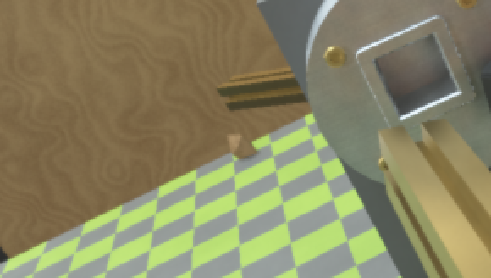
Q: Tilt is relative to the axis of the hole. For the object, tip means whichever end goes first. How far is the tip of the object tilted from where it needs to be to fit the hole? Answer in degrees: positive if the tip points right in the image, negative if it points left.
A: -6°
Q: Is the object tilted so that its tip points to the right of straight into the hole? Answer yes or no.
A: no
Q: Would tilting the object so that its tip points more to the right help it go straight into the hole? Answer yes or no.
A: yes
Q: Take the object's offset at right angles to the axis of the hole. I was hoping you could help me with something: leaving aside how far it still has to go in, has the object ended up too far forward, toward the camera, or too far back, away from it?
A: back
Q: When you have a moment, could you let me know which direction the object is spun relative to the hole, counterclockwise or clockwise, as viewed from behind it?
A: Clockwise
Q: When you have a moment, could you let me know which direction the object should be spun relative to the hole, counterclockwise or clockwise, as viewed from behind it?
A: Counterclockwise
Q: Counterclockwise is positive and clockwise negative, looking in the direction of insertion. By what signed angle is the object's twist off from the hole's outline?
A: -17°
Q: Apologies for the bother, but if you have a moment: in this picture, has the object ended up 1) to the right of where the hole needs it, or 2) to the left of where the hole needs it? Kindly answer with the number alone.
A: 2
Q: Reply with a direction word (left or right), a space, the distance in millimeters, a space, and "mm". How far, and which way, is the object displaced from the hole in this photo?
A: left 8.8 mm
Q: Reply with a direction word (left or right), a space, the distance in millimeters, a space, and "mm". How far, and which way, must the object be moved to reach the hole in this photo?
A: right 8.8 mm
